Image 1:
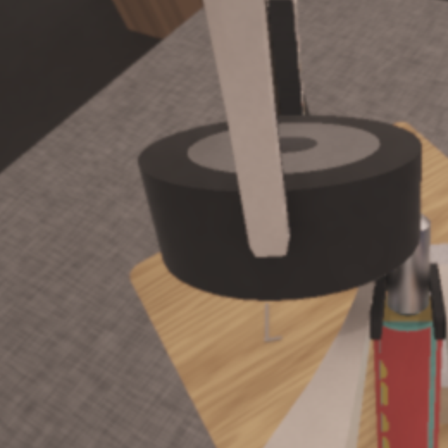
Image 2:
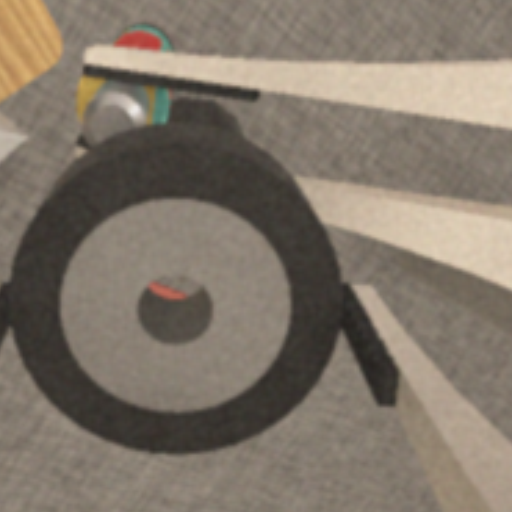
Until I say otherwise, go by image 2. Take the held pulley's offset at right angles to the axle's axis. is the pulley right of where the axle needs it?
yes

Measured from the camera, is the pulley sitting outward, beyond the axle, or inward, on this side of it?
Outward
